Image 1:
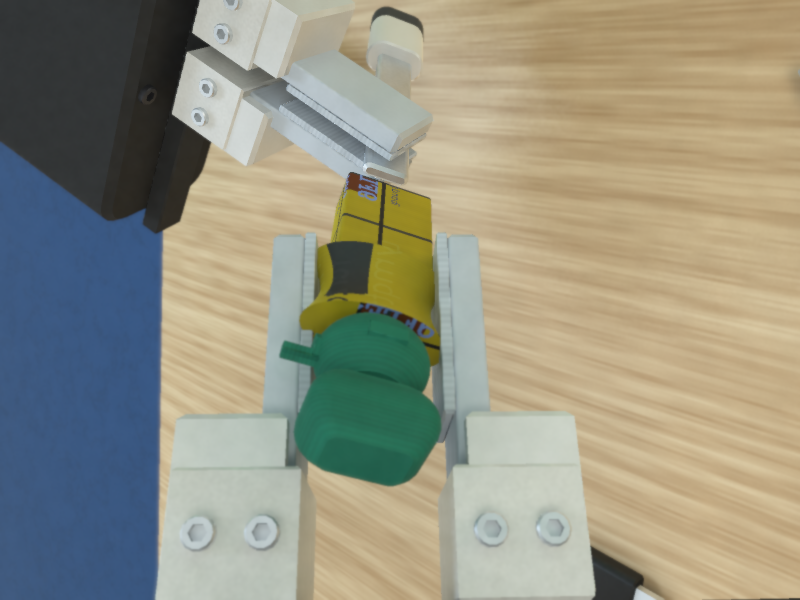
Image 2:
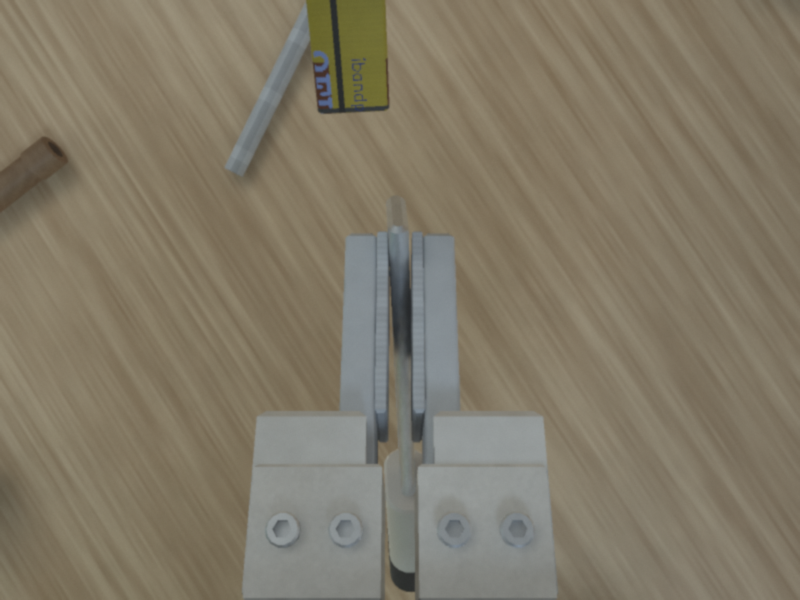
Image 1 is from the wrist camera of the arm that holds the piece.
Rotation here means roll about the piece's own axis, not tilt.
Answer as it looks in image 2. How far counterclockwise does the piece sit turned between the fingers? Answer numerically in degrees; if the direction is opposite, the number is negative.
-19

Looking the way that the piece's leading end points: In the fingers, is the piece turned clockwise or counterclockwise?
Clockwise

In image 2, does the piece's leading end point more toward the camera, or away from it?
Away

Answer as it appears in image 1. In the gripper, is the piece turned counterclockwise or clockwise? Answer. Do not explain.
Clockwise

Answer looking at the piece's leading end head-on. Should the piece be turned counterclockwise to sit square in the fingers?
No
